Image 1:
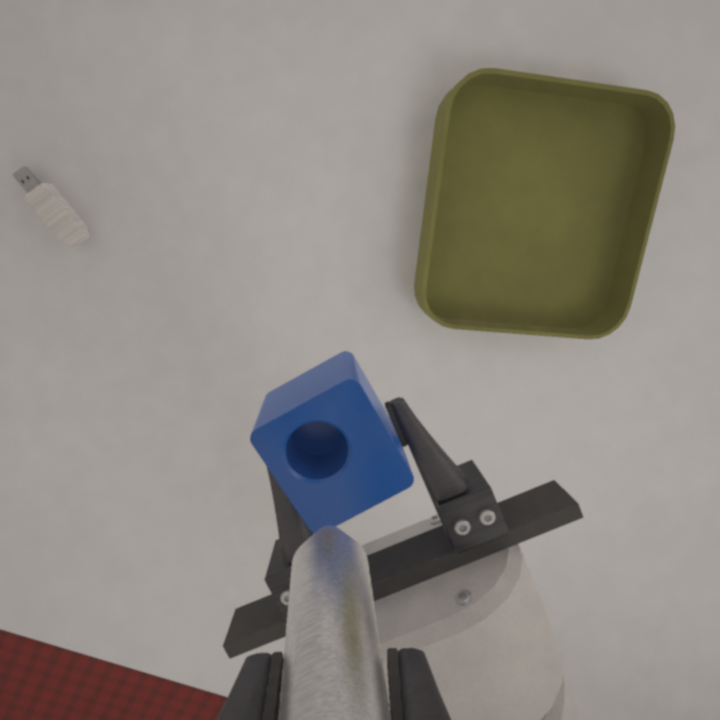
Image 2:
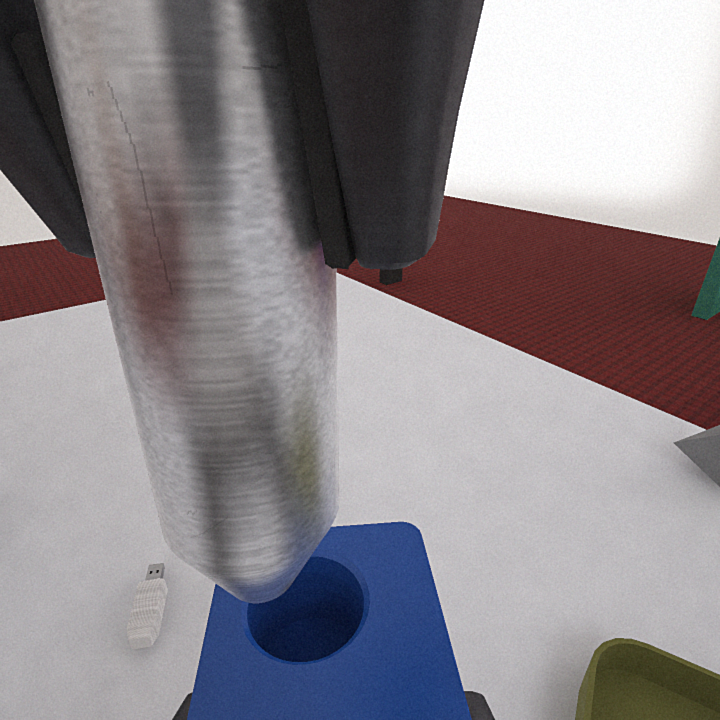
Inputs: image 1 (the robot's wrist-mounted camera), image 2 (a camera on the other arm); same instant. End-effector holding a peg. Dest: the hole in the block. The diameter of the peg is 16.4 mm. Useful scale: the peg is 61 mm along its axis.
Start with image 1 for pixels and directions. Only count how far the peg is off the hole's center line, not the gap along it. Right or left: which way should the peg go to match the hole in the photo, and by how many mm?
Left, 3 mm
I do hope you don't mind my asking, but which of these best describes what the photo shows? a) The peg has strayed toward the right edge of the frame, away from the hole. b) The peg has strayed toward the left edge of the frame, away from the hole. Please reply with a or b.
a
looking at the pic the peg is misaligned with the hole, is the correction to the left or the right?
to the left
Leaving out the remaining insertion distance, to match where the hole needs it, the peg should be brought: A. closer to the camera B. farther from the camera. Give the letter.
A
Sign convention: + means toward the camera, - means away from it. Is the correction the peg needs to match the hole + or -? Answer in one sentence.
The correction is +.
